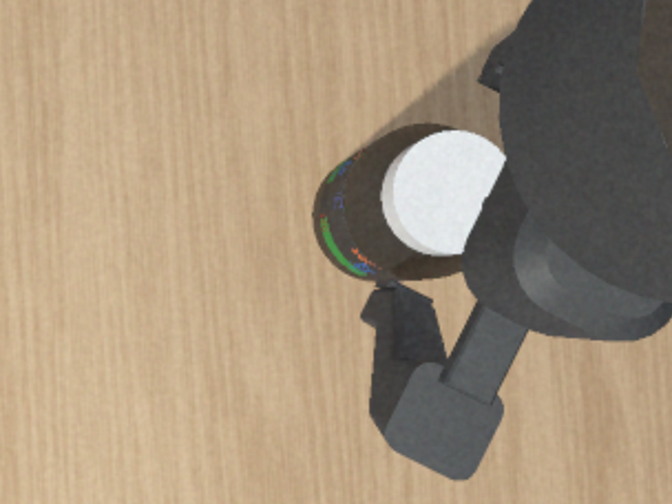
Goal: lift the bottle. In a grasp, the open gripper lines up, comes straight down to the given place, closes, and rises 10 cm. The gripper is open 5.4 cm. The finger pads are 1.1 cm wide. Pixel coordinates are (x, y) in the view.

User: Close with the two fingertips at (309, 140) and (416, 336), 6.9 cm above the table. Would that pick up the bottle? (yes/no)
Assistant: no
